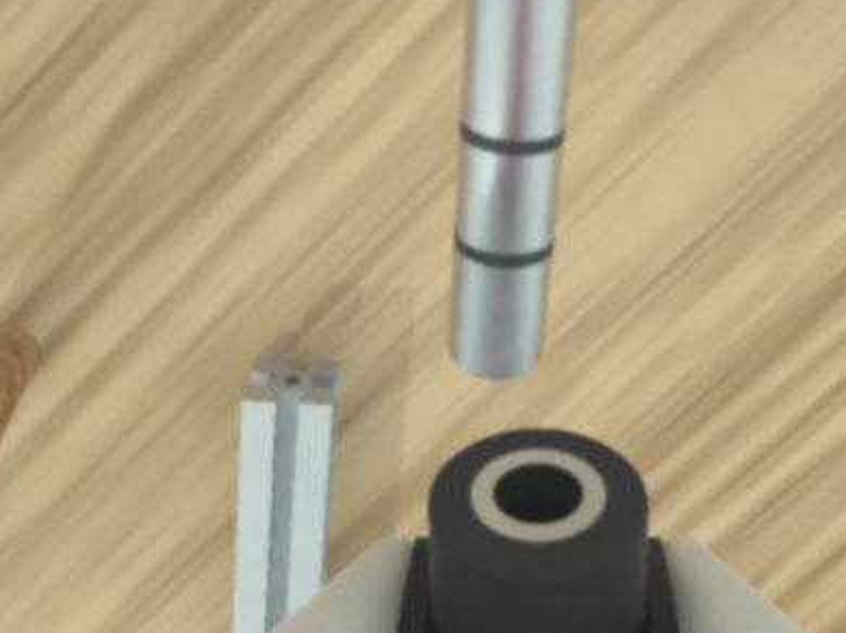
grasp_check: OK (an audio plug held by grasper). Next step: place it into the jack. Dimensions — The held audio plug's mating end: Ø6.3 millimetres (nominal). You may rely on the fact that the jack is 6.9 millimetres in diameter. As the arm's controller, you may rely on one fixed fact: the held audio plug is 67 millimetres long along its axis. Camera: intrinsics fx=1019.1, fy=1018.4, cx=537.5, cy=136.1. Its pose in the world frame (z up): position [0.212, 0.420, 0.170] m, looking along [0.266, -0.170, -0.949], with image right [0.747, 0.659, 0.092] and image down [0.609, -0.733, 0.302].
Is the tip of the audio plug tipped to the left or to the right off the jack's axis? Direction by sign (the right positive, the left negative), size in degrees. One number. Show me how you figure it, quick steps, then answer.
Tip at (494, 359)
20 mm back along its center line: (516, 79)
If it were straight, that would be at (490, 71)
The difference has a component of 26.5 px to the right
At about 16.93 px/mm, that's 26.5 / 16.93 = 1.6 mm
Its tail end leans asin(1.6 / 20) = 5° that way, so its tip points to the left
So: -5

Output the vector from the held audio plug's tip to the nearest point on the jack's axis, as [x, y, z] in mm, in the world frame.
[2.3, 2.3, -3.1]

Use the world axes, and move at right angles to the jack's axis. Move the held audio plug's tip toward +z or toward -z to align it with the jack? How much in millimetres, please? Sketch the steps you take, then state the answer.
Move to the right ≈ 3.0 mm, along [0.75, 0.66, 0.07]
Move further from the camera ≈ 3.3 mm, along [0.02, 0.08, -1.00]
z: 3.0 × 0.07 + 3.3 × -1.0 = -3.1 mm
So: 3.1 mm -z

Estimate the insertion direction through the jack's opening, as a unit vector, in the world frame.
[0.66, -0.75, -0.05]

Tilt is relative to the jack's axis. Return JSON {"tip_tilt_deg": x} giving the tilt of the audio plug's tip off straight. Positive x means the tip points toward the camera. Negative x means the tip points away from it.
{"tip_tilt_deg": -3}

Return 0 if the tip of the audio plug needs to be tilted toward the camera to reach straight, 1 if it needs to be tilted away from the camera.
0

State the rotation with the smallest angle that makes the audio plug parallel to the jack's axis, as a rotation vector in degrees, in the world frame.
[-3, -3, 4]

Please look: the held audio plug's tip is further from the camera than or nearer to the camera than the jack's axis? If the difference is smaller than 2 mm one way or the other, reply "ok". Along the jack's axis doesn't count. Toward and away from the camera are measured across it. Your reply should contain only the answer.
Nearer

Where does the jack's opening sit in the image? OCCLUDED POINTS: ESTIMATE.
(538, 492)

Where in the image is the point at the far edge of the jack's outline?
(537, 463)

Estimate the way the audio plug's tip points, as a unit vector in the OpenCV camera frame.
[-0.08, 0.91, 0.41]

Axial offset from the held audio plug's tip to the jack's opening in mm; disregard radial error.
13.8 mm

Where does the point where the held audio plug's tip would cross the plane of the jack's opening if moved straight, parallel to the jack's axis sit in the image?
(497, 525)

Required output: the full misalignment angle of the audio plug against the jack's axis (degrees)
6
